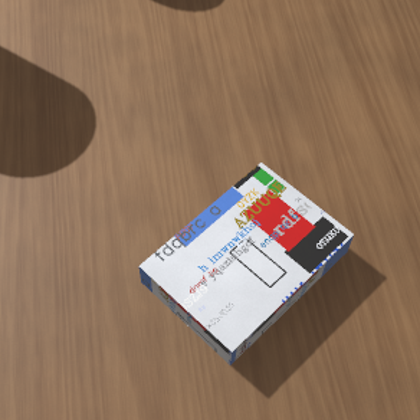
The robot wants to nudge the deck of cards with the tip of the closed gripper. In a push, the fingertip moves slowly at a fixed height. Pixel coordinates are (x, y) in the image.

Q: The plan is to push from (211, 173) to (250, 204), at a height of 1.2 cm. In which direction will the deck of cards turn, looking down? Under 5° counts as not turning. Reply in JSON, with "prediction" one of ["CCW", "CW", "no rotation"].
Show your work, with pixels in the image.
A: In the image, it goes mostly right.
The center of mass is at (246, 258).
The push's line passes above the center of mass.
Pushing right, above the center of mass, turns it clockwise.
Answer: {"prediction": "CW"}
